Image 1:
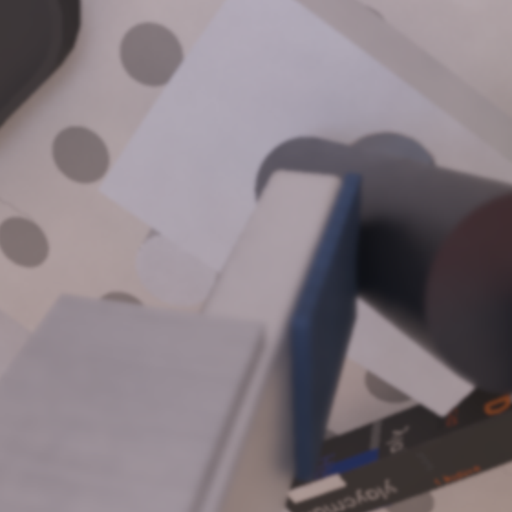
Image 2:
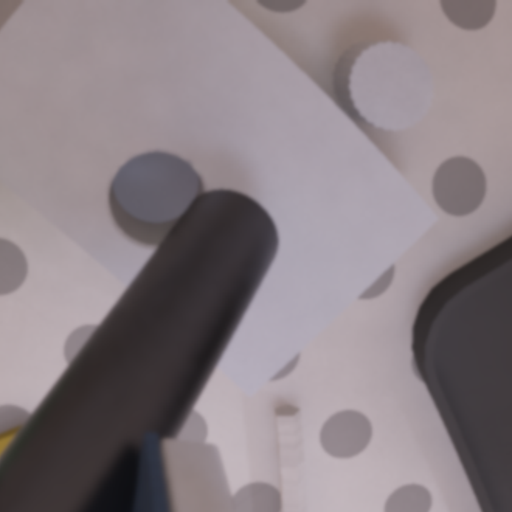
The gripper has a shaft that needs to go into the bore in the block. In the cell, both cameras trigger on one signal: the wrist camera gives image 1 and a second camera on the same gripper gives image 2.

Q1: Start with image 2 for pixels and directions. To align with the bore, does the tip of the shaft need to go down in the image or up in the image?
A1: up

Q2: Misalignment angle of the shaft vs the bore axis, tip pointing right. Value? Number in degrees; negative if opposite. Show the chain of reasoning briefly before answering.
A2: Tip at (230, 233)
50 mm back along its center line: (127, 394)
If it were straight, that would be at (268, 322)
The difference has a component of 127.7 px left
At about 6.77 px/mm, that's 127.7 / 6.77 = 18.9 mm
Its back end leans asin(18.9 / 50) = 22° that way, so its tip points right
So: 22

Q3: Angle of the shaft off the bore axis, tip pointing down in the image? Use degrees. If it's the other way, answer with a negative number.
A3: -19
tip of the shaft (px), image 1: (306, 188)
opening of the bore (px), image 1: (387, 181)
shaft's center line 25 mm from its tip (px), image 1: (340, 205)
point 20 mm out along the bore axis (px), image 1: (379, 229)
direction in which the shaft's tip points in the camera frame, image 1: [-0.36, -0.13, 0.93]
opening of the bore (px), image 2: (157, 199)
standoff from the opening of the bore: 10.7 mm
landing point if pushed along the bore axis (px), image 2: (225, 221)
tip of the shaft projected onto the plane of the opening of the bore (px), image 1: (314, 164)
